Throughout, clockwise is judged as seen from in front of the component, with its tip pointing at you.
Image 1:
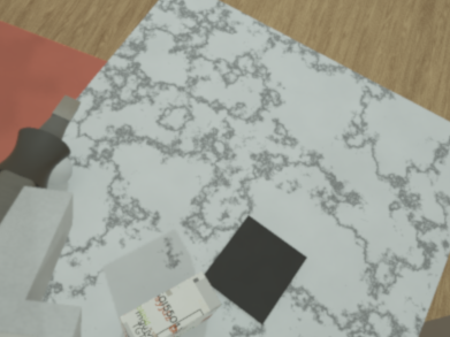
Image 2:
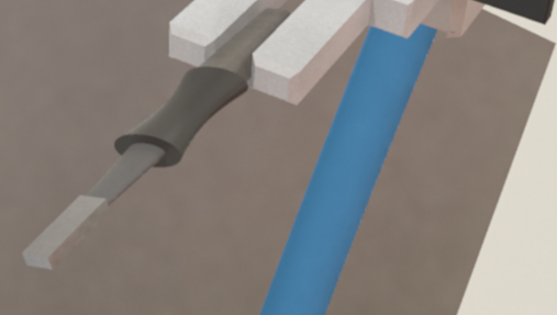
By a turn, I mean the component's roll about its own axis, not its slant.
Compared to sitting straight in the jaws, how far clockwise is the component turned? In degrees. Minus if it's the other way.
-18

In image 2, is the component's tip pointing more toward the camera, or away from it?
Toward
